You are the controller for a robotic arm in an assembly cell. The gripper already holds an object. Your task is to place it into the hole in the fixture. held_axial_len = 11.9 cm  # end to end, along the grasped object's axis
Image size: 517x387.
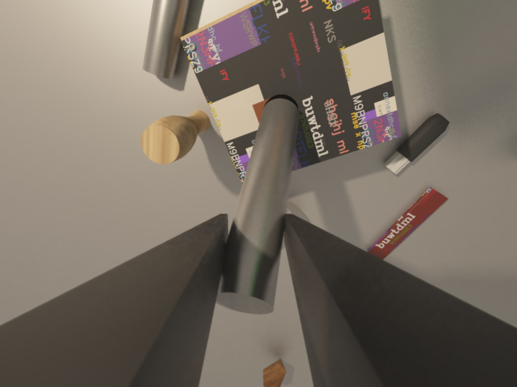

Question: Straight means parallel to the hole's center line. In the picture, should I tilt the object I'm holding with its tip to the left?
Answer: Yes
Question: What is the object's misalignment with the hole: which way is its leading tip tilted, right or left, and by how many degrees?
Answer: Right, 5.1 degrees
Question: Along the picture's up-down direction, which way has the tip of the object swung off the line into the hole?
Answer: Upward
